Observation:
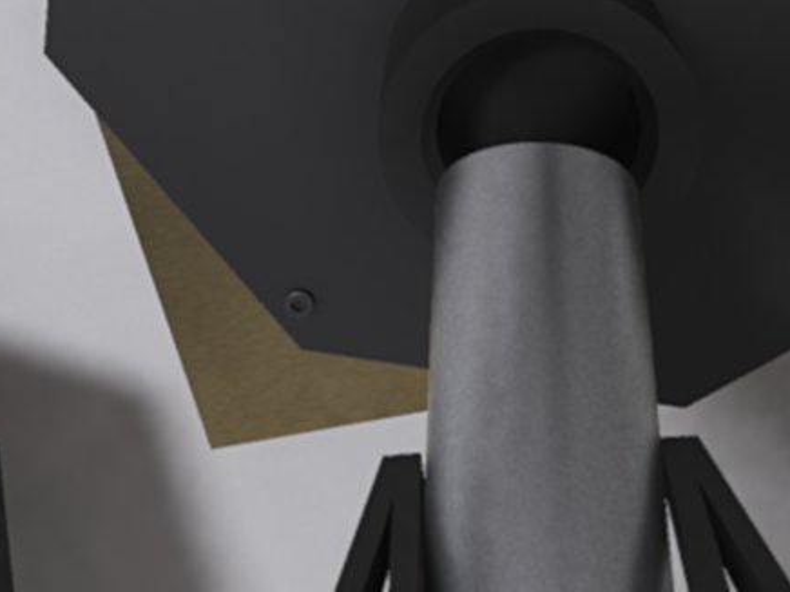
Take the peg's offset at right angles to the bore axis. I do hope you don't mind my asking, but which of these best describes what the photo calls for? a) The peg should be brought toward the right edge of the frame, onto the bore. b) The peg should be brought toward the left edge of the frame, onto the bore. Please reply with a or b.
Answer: a

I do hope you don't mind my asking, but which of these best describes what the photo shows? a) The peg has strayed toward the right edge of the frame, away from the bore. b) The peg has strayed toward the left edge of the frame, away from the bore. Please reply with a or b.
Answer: b

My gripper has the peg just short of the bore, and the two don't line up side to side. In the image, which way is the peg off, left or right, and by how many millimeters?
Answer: Left, 2 mm

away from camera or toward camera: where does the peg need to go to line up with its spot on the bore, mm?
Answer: toward camera, 2 mm

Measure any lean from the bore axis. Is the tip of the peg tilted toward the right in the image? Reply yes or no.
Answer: yes

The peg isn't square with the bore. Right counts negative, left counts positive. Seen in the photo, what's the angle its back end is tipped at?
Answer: 7°

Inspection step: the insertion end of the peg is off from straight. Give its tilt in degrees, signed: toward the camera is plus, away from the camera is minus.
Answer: 30°
